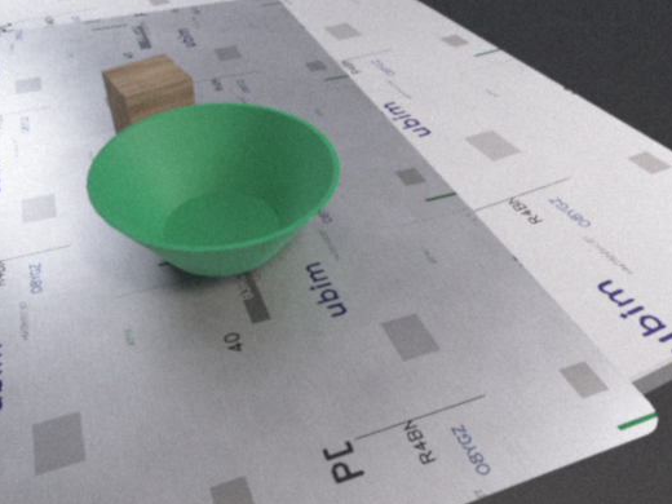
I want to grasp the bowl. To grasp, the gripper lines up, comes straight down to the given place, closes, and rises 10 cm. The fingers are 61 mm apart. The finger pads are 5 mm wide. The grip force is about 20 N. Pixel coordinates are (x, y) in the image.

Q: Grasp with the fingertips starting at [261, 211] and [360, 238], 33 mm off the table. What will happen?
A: It swings in the fingers, since they grip too far from its center of mass.
